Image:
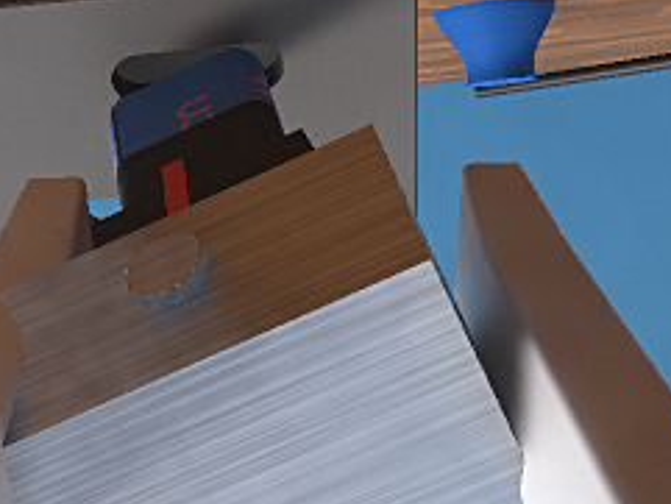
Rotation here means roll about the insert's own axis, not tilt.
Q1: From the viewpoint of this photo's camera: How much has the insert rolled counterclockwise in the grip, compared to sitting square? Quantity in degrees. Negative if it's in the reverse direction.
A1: 21.3
